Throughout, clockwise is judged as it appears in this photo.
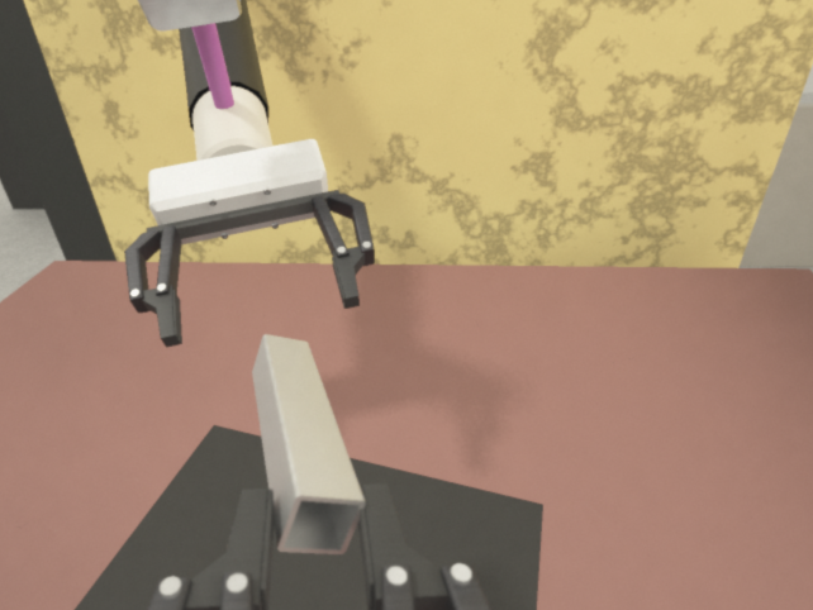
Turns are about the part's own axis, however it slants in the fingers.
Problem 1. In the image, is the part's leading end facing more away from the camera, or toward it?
away
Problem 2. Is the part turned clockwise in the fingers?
yes
